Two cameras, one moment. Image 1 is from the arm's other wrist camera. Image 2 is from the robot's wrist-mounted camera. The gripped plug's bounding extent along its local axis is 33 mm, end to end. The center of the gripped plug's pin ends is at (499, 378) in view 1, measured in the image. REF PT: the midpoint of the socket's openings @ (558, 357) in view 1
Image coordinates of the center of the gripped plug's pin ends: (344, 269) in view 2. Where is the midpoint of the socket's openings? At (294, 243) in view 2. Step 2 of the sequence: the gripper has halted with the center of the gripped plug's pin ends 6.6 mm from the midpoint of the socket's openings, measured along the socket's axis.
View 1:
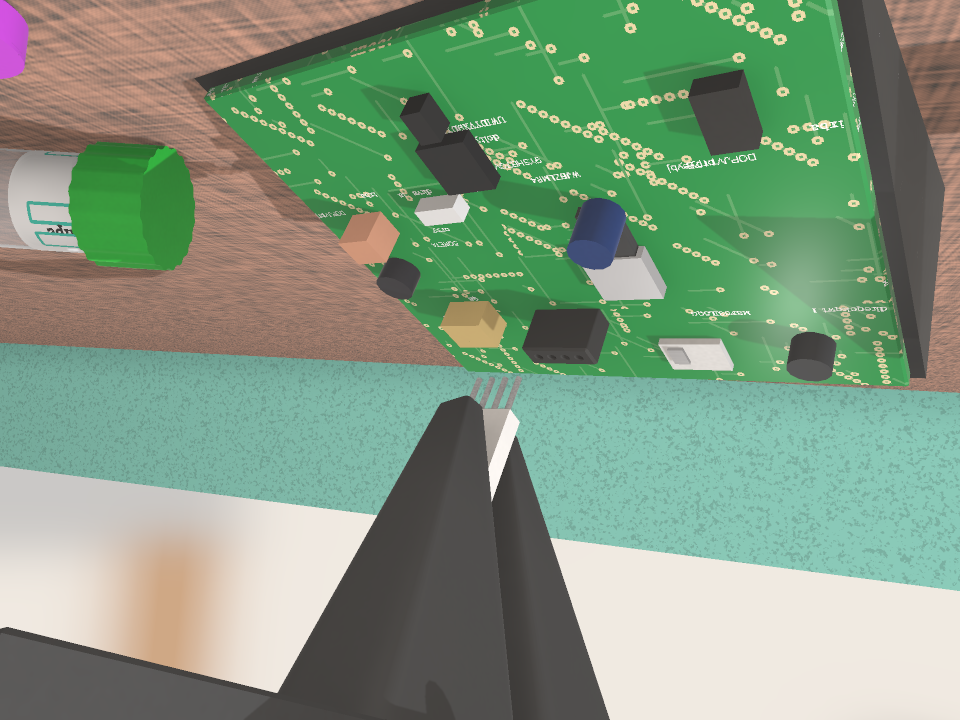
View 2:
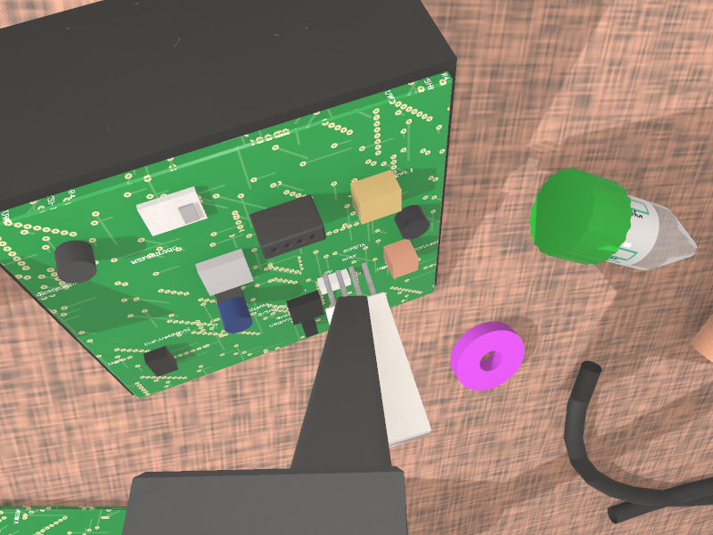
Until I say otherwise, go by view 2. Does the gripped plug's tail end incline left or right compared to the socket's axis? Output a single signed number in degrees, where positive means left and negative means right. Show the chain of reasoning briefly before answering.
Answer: Leading end at (344, 269)
30 mm back along its center line: (393, 423)
If it were straight, that would be at (406, 413)
The difference has a component of 15.2 px left
At about 5.99 px/mm, that's 15.2 / 5.99 = 2.5 mm
Its tail end leans asin(2.5 / 30) = 5° that way, so its leading end points right
Answer: 5
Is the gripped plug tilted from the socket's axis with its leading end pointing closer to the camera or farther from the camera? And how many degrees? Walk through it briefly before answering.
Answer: If it were straight, the gripped plug would be seen about 59° from end-on
It's seen about 66° from end-on
Its tail end leans 66 - 59 = 7° farther from the camera, so its leading end points closer to the camera
Answer: 7° closer
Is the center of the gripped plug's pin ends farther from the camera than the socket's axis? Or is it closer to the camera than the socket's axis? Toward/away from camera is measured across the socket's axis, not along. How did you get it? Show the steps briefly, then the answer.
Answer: View 2: leading end at (344, 269), socket at (294, 243)
View 1: leading end at (499, 378), socket at (558, 357)
Let g be the gap along the axis, d the offset away from view 2's camera, and s the offset to the right in view 2
s ≈ 6.8 mm
In view 2 it looks 7.9 mm out along the axis: 0.83 g + 0.56 d - 0.02 s = 7.9
In view 1 it looks 6.3 mm out along the axis: 0.89 g - 0.35 d + 0.29 s = 6.3
Solving: g = 6.6 mm, d = 4.5 mm
Answer: Farther
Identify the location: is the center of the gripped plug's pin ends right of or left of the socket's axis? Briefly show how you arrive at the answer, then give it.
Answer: Leading end at (344, 269), socket at (294, 243)
Gap along the axis ≈ 6.6 mm
Pushed straight in, it lands at (332, 242)
Its miss has a component of 35.8 px right
Scale that way ≈ 5.26 px/mm
Offset = 35.8 / 5.26 = 6.8 mm
Answer: Right
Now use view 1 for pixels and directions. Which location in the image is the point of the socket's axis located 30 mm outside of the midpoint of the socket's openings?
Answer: (501, 528)
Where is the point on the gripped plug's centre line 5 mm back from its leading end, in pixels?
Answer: (489, 403)
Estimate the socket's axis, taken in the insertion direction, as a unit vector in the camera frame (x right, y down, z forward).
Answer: [0.32, -0.85, 0.42]
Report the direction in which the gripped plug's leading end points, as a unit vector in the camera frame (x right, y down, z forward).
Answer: [0.32, -0.78, 0.54]
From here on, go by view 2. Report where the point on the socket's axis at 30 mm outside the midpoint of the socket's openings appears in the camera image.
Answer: (349, 385)
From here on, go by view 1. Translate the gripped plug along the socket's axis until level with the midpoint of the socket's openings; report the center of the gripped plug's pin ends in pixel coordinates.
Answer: (511, 344)
